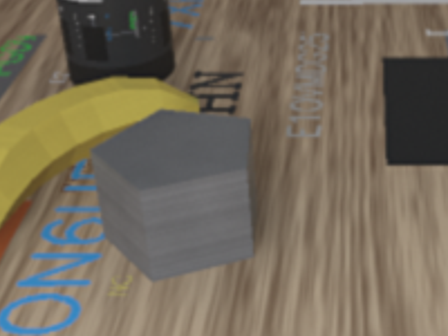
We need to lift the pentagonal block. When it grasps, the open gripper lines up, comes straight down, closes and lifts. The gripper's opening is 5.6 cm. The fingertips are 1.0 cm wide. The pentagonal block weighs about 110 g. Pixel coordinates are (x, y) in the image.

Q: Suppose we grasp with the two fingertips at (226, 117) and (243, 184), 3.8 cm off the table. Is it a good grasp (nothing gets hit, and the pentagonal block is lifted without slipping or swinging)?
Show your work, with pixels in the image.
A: Way in: clear.
The fingers overlap it by 0.4 cm from their tips.
Width at the pads: 4.8 cm
Once gripped, the pads press on it about 20° from head-on.
Weight: about 110 g
Center of mass: (183, 189), 2.2 cm horizontally from the middle of where it's gripped
The pads can hold that.
Answer: Yes
